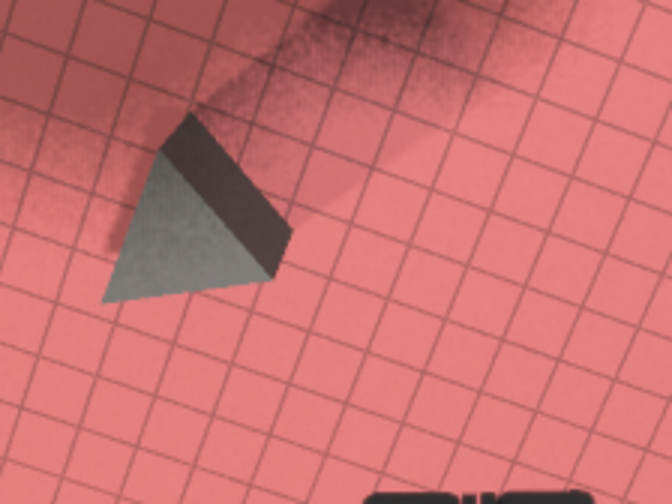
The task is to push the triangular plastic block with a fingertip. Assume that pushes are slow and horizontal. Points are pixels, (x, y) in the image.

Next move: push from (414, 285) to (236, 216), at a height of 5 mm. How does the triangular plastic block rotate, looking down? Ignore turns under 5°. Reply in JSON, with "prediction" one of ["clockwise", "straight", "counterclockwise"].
{"prediction": "straight"}

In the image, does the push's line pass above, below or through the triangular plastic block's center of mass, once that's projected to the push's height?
Through it

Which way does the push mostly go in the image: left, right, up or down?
left
